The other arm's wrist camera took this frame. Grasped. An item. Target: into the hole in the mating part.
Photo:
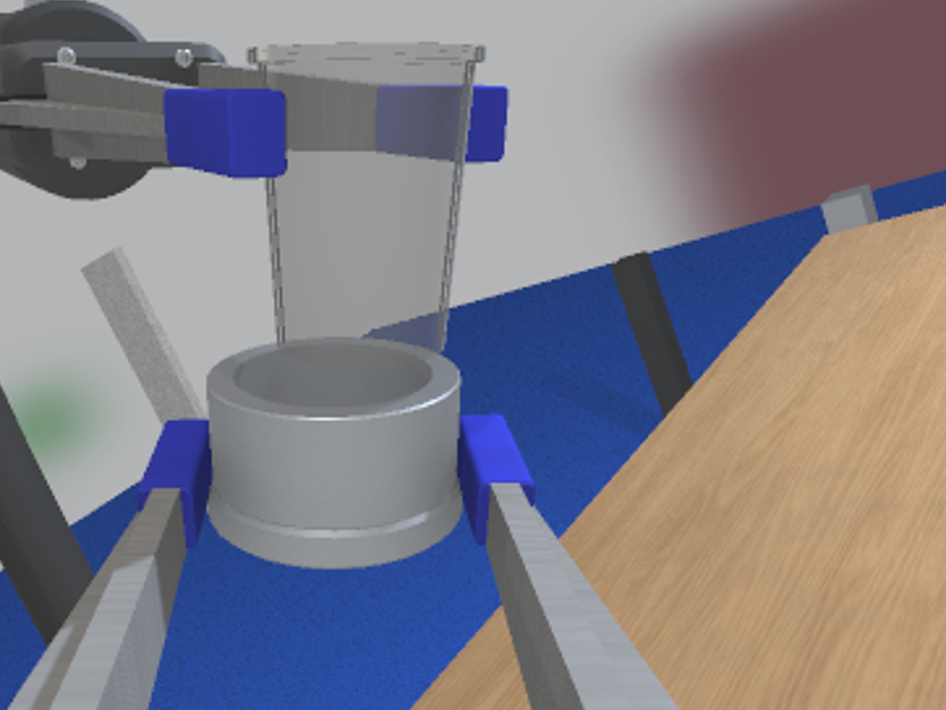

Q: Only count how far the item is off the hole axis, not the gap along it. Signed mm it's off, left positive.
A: -5 mm
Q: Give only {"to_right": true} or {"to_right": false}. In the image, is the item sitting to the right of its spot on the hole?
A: {"to_right": true}
